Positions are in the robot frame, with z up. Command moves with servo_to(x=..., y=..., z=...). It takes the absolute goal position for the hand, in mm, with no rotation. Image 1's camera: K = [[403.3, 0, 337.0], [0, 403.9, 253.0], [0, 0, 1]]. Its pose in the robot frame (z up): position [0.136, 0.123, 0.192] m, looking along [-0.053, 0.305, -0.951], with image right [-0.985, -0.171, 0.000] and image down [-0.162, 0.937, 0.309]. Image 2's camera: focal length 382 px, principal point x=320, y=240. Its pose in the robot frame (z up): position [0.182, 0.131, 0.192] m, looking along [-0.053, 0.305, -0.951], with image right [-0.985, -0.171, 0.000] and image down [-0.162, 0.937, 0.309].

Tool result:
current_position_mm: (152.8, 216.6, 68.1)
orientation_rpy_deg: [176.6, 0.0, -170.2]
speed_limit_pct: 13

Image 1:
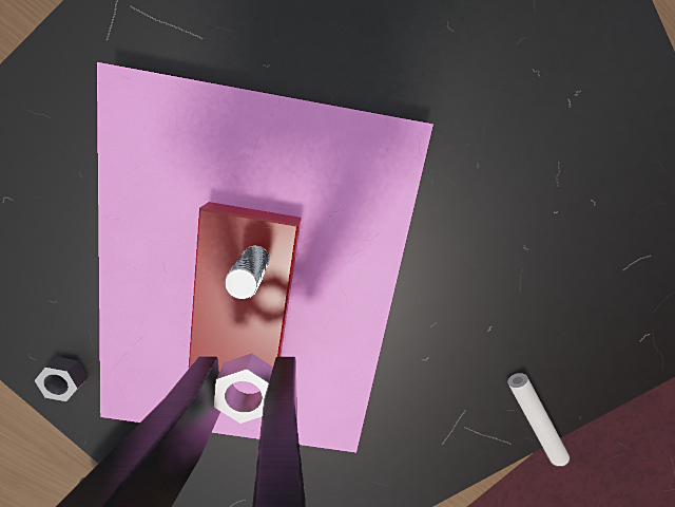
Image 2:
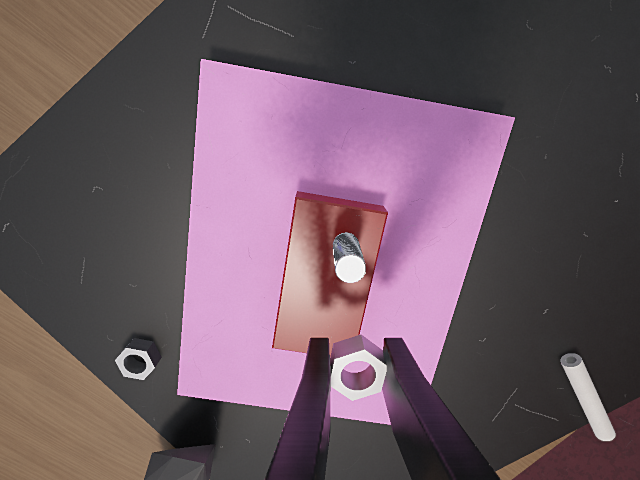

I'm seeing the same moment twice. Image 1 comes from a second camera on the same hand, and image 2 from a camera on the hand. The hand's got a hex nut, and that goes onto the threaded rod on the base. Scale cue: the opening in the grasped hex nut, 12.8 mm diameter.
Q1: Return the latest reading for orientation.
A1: [176.6, 0.0, -170.2]
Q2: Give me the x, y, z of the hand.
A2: (152.8, 216.6, 68.1)
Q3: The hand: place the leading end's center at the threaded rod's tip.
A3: servo_to(x=160.7, y=183.2, z=61.3)
